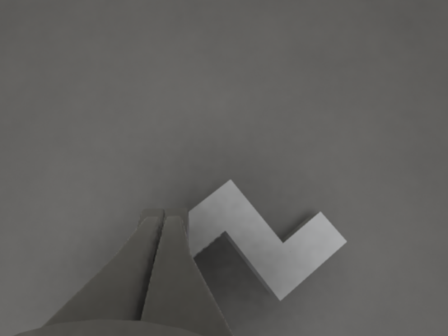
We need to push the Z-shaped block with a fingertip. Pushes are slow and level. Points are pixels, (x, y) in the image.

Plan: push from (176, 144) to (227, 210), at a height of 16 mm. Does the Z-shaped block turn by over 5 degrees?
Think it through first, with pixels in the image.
In the image, it goes mostly down.
The center of mass is at (251, 238).
The push's line passes through the center of mass.
Pushing down, through the center of mass, slides it with almost no turn.
Answer: No.
